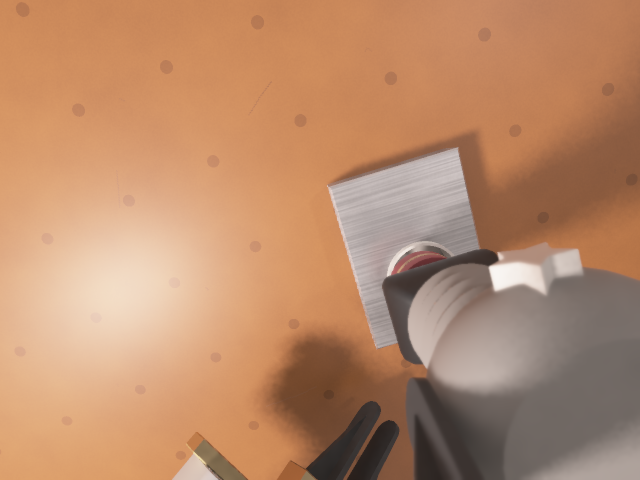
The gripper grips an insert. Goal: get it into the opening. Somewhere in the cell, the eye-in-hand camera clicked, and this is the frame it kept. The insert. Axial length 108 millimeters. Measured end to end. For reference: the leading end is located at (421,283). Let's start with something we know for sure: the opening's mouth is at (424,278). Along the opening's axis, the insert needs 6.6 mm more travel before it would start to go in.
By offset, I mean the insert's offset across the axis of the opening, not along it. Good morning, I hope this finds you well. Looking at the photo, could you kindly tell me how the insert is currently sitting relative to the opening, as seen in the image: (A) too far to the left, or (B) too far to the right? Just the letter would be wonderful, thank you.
A
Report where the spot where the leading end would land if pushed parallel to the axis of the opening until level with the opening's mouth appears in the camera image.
(416,278)
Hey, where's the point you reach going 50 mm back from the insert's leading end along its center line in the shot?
(468,323)
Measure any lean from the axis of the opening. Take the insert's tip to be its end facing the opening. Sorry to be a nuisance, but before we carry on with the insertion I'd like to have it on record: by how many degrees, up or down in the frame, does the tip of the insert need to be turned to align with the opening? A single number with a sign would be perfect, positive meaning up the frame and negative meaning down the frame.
+4°
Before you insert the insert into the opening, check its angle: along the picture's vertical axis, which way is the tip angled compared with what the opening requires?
Down
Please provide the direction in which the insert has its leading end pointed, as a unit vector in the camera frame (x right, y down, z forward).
[-0.02, -0.14, 0.99]
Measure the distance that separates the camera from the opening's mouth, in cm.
17.9 cm
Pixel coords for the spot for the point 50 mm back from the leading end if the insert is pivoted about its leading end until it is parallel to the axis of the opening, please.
(467,334)
